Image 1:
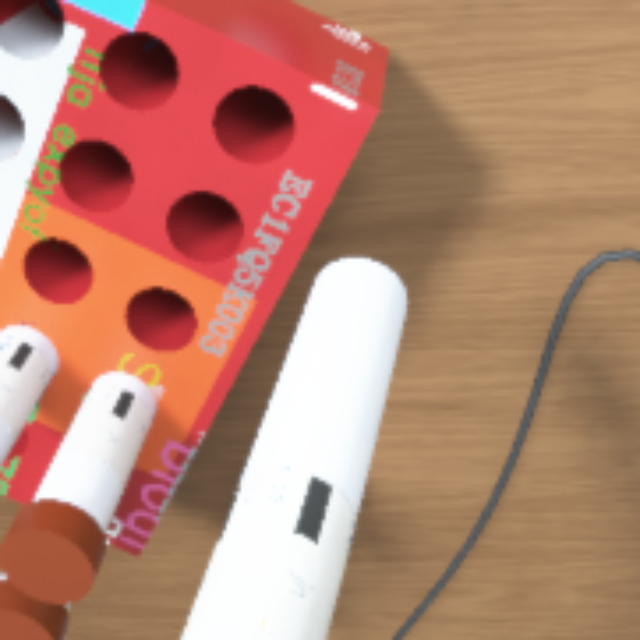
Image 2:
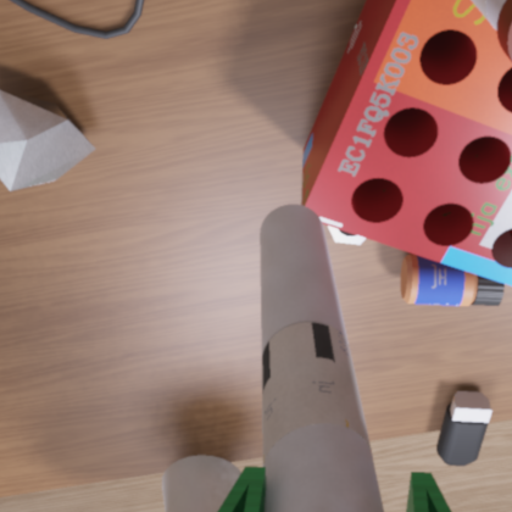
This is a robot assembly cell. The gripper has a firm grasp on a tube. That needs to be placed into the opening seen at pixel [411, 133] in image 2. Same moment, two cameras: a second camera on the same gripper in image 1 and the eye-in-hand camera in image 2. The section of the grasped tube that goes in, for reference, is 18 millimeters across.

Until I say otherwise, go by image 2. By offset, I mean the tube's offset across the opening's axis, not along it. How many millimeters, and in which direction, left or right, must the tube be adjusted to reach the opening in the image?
39.5 mm, right

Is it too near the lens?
No

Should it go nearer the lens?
Yes

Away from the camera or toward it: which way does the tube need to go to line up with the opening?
toward

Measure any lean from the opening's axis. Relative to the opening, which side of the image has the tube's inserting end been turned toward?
Left

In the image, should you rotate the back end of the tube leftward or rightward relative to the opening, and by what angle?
Leftward, 5.6°

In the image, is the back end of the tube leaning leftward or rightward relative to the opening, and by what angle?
Rightward, 5.6°

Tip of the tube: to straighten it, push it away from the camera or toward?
Toward

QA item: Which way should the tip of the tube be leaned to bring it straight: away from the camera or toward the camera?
The tip should be leaned 5.9° toward the camera.
